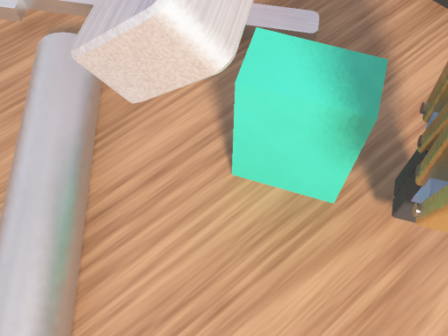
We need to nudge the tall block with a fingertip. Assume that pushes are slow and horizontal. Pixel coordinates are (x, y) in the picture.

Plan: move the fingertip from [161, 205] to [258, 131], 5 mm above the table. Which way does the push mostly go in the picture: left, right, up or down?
right

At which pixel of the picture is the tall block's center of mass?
[299, 124]

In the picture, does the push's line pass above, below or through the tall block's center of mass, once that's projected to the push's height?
Above it

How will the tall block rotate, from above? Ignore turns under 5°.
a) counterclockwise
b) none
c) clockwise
c
